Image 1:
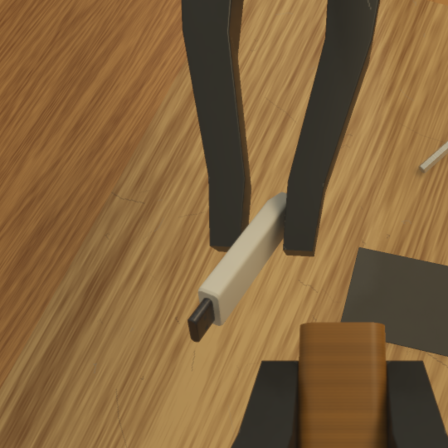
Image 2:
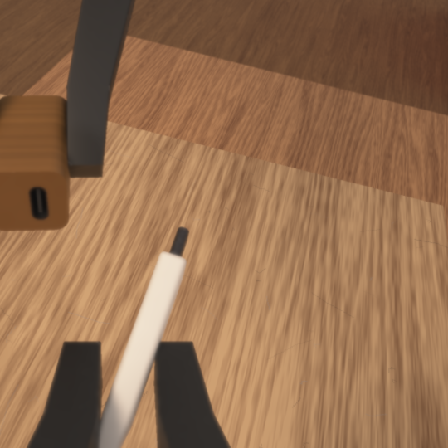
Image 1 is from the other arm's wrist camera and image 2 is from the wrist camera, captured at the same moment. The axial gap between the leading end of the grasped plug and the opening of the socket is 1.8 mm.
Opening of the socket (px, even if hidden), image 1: [330, 331]
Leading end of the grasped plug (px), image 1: [193, 331]
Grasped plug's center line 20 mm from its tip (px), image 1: [238, 270]
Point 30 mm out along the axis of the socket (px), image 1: [331, 201]
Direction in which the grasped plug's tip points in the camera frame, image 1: [-0.38, 0.61, -0.70]
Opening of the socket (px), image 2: [39, 203]
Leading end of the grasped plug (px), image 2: [183, 233]
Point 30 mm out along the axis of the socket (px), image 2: [29, 323]
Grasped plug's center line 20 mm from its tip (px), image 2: [152, 319]
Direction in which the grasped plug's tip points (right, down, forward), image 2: [0.35, -0.87, 0.34]
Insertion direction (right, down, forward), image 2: [-0.04, -0.70, 0.72]
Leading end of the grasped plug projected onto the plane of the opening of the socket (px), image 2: [182, 227]
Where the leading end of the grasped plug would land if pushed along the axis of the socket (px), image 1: [192, 339]
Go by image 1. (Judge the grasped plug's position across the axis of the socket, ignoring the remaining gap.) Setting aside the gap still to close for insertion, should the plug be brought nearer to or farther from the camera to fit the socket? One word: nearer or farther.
nearer
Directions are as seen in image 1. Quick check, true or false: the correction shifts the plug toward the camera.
True
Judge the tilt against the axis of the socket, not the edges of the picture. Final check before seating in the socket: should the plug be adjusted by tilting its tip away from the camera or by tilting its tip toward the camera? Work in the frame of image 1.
It should be adjusted by tilting its tip 22° away from the camera.
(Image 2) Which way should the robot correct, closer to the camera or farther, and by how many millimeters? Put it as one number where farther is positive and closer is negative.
-9.2 mm
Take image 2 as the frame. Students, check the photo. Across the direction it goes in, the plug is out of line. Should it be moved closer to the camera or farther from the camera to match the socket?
Closer
